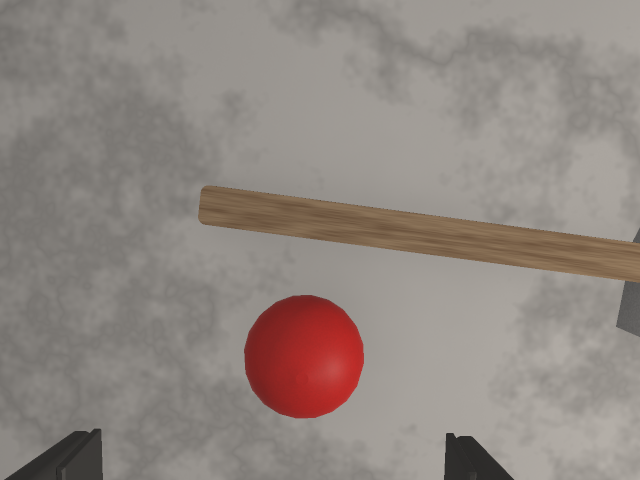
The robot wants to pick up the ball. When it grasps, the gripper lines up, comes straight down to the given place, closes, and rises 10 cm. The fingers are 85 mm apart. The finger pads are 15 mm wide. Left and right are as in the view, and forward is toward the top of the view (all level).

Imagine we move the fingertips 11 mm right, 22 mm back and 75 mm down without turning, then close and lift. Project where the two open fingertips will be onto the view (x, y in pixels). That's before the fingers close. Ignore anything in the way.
(217, 403) and (418, 406)

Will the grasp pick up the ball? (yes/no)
no

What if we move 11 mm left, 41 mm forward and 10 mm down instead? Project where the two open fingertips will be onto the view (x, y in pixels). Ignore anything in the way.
(71, 286) and (396, 291)

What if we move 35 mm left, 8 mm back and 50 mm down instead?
(74, 397) and (309, 400)

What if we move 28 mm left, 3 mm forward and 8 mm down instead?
(12, 426) and (331, 430)
